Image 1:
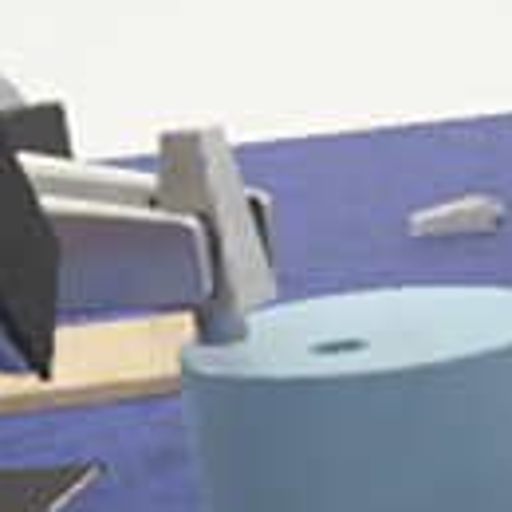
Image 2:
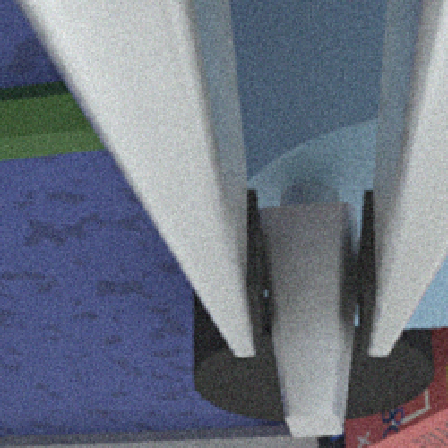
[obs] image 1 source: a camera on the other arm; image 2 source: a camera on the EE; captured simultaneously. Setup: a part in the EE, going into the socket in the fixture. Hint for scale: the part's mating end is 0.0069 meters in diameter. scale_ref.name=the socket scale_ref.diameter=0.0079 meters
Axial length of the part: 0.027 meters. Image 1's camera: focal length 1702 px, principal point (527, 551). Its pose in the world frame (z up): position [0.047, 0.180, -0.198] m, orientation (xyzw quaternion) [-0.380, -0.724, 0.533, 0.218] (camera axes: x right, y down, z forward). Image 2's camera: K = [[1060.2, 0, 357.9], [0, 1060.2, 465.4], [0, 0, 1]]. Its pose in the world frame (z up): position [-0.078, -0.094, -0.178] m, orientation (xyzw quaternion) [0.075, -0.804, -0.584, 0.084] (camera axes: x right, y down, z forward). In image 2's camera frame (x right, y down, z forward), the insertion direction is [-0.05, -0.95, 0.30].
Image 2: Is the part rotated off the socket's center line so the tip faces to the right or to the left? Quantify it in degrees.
0.9° right
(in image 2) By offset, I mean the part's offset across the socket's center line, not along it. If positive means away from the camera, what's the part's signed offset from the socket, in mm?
-15.5 mm
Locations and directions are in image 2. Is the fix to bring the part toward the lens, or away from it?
Away from the lens, 15.5 mm.
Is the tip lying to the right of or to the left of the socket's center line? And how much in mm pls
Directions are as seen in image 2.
3.7 mm left
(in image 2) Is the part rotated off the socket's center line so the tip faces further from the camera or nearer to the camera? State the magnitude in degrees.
0.8° nearer
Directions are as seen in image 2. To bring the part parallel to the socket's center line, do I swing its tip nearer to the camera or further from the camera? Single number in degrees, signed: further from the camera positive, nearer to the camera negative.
0.8
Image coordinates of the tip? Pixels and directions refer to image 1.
(222, 340)
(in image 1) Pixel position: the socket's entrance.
(338, 346)
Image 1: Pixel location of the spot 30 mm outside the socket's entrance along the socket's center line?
(307, 110)
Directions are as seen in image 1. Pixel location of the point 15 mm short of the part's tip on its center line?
(205, 226)
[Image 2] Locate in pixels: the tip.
(309, 197)
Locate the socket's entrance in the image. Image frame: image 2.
(342, 252)
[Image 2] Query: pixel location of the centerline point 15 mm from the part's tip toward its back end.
(312, 318)
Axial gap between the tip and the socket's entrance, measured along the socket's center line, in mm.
1.5 mm
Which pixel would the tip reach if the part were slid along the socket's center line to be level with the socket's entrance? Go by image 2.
(309, 186)
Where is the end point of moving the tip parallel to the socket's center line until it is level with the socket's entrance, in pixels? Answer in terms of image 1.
(224, 351)
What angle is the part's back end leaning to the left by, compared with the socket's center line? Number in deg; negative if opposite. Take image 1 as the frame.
-0.1
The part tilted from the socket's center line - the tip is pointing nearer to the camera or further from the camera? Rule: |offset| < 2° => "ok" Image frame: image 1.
ok
